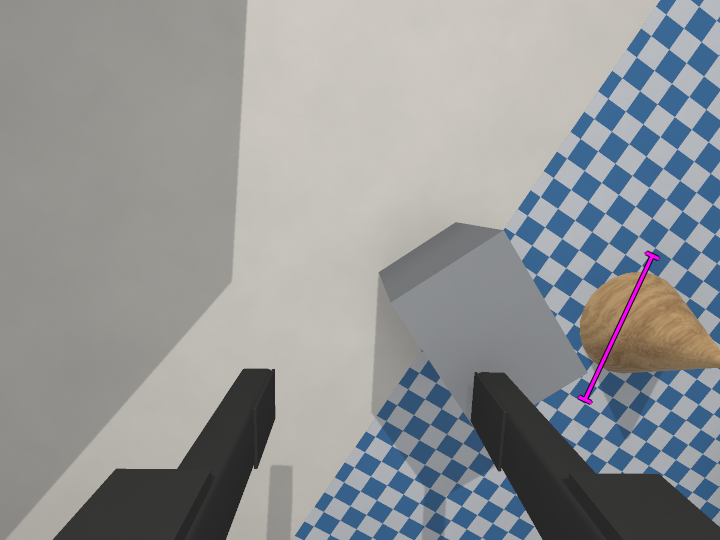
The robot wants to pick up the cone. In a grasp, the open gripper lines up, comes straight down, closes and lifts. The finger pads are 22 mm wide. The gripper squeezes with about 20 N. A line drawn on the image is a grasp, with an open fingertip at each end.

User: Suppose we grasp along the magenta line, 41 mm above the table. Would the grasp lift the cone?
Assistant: No.

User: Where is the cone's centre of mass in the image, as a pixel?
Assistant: [651, 332]
